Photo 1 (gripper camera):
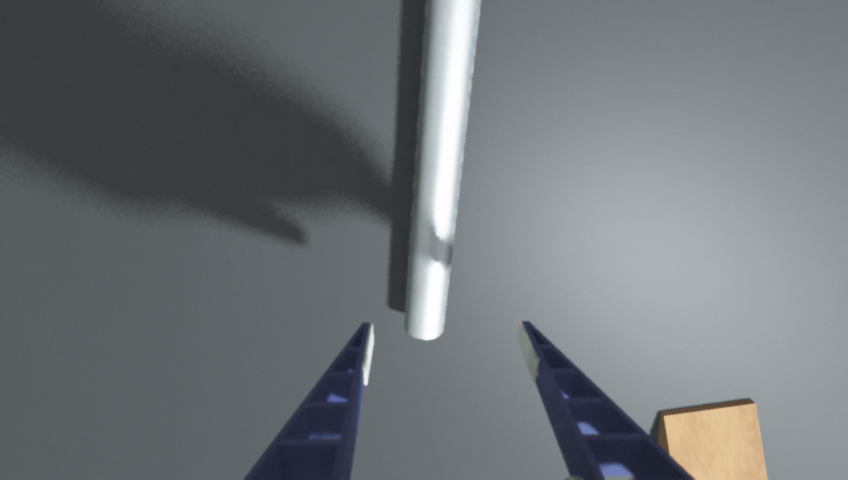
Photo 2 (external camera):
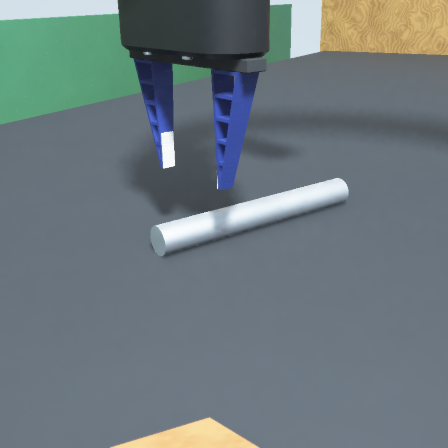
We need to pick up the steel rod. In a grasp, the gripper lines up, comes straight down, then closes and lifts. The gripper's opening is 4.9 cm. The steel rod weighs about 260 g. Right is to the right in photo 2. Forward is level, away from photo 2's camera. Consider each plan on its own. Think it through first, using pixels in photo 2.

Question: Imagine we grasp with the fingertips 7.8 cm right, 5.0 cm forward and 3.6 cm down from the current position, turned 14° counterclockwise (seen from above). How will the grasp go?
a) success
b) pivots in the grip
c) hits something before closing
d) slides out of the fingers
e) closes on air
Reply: Open fingertips: (287, 197) and (354, 212)
Their height above the table: 0.7 cm
Way in: clear.
The fingers overlap it by 1.1 cm from their tips.
Width at the pads: 2.1 cm
Once gripped, the pads press on it about 20° from head-on.
Weight: about 260 g
Center of mass: (258, 213), 4.2 cm horizontally from the middle of where it's gripped
That's more twist than the pads can resist.
Answer: b

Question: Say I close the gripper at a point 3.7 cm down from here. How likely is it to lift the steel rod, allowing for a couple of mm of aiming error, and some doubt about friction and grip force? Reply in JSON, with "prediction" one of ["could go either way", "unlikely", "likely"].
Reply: Open fingertips: (172, 226) and (224, 252)
Their height above the table: 0.6 cm
Way in: clear.
The fingers overlap it by 1.2 cm from their tips.
Width at the pads: 1.7 cm
Once gripped, the pads press on it head-on.
Weight: about 260 g
Center of mass: (258, 213), 4.8 cm horizontally from the middle of where it's gripped
The pads can hold that.
Answer: {"prediction": "likely"}

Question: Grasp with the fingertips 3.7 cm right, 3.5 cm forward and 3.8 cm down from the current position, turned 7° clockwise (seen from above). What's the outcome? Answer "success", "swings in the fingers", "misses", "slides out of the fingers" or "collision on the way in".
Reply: Open fingertips: (237, 205) and (283, 229)
Their height above the table: 0.5 cm
Way in: clear.
The fingers overlap it by 1.2 cm from their tips.
Width at the pads: 1.7 cm
Once gripped, the pads press on it head-on.
Weight: about 260 g
Center of mass: (258, 213), 0.2 cm horizontally from the middle of where it's gripped
The pads can hold that.
Answer: success

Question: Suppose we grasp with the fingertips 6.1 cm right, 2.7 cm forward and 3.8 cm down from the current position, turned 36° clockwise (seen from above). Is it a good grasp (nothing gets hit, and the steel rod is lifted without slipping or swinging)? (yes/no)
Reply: Open fingertips: (291, 207) and (305, 237)
Their height above the table: 0.5 cm
Way in: a finger hits the steel rod at (297, 189).
Answer: no

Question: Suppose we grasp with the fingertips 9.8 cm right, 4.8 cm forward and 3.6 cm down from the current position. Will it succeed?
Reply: Open fingertips: (323, 196) and (382, 215)
Their height above the table: 0.7 cm
Way in: a finger hits the steel rod at (319, 182).
Answer: No.

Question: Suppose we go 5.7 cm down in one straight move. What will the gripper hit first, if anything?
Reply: Path of the gripper's tip: (194, 176) to (198, 269)
Height above the table: 4.3 cm to -1.4 cm
After 4.3 cm, a finger hits the table at (178, 234).
Answer: The table
